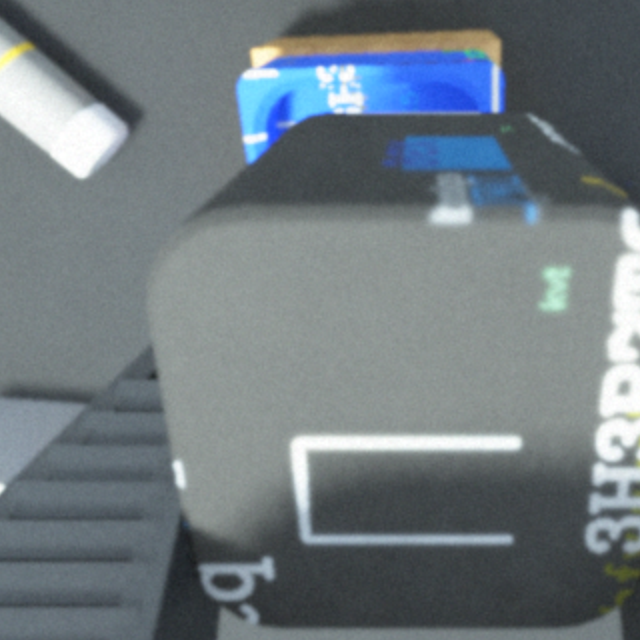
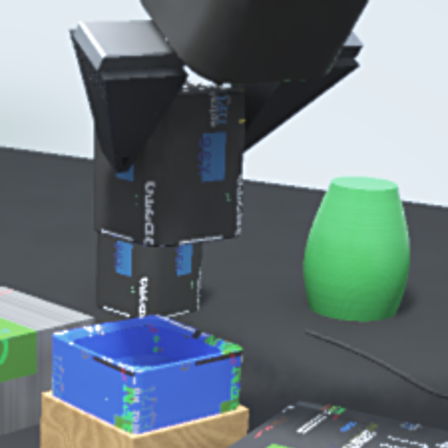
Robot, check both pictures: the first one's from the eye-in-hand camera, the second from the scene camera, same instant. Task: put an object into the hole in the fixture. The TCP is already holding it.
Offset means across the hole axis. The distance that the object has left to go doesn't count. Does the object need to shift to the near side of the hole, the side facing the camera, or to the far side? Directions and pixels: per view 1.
far

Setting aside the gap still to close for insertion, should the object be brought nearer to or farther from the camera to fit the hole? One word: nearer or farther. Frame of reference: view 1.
farther

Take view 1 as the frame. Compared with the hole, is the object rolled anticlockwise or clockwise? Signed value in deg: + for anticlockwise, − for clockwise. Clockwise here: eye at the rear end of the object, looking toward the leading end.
-2

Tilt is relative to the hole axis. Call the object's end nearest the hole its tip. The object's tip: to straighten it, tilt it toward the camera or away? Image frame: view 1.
Toward, by 3°.

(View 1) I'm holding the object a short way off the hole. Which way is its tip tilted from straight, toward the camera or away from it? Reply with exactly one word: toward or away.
away
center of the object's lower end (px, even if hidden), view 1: (419, 254)
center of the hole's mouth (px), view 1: (377, 196)
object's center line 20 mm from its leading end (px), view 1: (419, 310)
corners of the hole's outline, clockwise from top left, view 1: (257, 90), (484, 82), (483, 288), (285, 295)
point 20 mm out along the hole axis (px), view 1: (371, 231)
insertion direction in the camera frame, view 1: [0.00, -0.44, 0.90]
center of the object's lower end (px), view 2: (166, 232)
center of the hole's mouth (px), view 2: (147, 341)
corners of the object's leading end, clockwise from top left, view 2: (87, 229), (176, 217), (246, 236), (155, 248)
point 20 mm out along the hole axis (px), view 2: (149, 285)
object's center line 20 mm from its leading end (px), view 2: (167, 173)
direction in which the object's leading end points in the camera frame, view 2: [-0.02, 0.94, 0.35]
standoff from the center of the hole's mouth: 37 mm
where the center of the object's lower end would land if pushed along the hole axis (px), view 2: (161, 336)
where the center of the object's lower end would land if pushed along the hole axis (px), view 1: (419, 182)

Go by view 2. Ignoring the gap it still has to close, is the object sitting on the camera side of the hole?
No
